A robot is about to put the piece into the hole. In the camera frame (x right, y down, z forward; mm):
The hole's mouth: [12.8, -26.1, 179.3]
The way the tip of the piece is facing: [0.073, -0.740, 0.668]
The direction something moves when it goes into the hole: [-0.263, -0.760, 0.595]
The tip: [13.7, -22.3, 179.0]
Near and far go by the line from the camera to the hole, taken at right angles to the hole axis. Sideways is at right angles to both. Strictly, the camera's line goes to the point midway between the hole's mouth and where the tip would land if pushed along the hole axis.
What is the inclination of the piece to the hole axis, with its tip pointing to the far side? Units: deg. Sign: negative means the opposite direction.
10.9
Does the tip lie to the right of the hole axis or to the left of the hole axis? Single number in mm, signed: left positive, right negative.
0.7
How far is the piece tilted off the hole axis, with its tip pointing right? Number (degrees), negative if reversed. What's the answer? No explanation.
16.6
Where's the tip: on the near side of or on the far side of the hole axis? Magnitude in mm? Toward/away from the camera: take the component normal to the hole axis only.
1.9 mm to the far side
